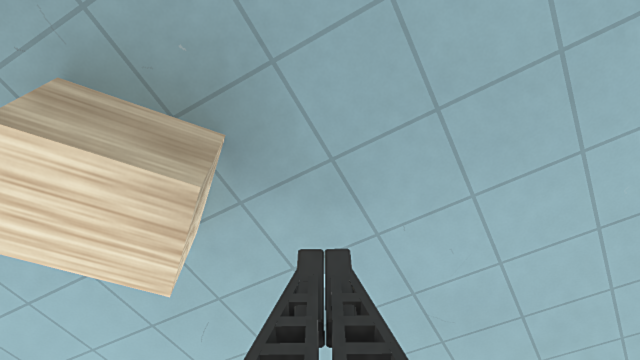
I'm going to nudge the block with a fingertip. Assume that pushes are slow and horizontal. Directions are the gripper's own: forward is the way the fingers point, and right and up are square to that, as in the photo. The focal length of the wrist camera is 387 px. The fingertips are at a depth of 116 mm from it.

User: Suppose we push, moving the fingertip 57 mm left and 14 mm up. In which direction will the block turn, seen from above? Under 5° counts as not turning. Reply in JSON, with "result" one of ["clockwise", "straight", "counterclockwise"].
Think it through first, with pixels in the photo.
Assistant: The push goes from (324, 261) to (121, 226).
In the photo, it goes mostly left.
The center of mass is at (115, 189). Projected to the push's height, it's at (107, 199).
The push's line passes below the center of mass.
Pushing left, below the center of mass, turns it clockwise.
Answer: {"result": "clockwise"}
